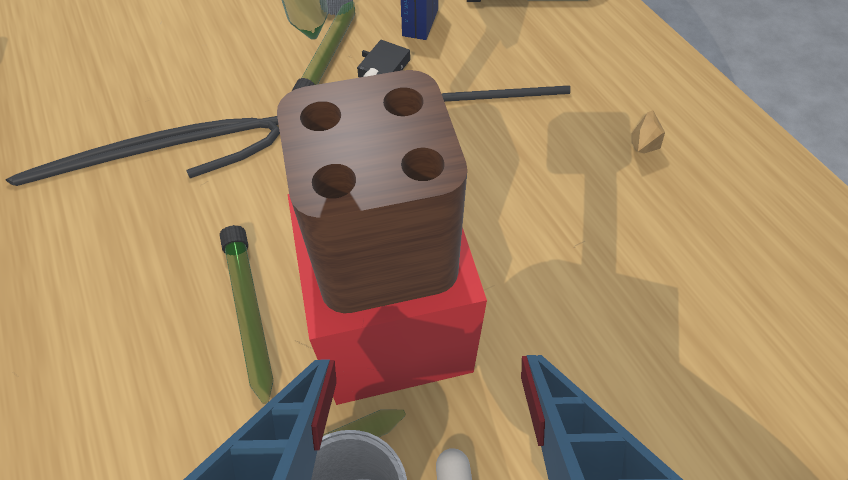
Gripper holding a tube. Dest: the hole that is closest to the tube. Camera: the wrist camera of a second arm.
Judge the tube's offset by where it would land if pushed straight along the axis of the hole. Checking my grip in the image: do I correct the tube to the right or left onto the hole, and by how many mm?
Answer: Left, 2 mm
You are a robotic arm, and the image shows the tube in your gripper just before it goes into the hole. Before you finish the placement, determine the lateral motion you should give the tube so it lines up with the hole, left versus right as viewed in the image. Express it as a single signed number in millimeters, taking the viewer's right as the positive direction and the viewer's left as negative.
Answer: -2 mm
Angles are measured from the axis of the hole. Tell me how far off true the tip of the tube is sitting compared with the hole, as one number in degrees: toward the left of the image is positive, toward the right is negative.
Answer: -3°
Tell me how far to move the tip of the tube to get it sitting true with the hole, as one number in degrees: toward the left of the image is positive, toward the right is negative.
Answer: 3°
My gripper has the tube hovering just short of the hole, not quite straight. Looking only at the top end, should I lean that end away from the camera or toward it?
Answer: Away from the camera.
